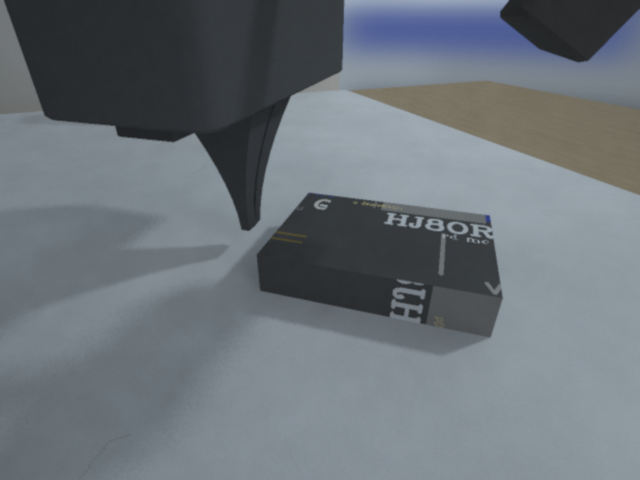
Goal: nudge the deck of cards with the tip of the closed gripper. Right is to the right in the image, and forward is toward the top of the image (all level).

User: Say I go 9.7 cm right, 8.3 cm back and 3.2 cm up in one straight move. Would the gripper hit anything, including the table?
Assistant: Yes.
